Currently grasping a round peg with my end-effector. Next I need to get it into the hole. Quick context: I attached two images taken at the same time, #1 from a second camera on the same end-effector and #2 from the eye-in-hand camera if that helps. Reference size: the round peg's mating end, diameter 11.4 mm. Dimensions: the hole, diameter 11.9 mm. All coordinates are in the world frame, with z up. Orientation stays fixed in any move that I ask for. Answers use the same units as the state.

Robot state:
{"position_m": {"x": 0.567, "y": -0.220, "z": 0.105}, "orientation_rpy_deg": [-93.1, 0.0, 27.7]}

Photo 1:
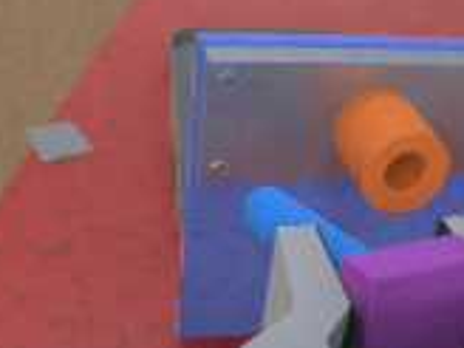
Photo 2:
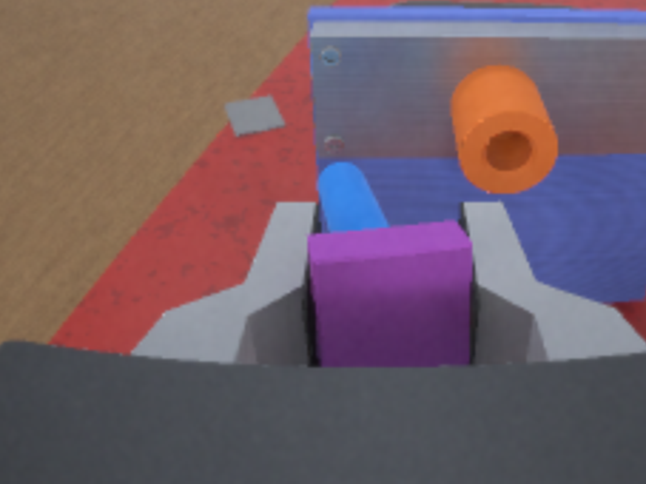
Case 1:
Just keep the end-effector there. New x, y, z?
{"x": 0.567, "y": -0.220, "z": 0.105}
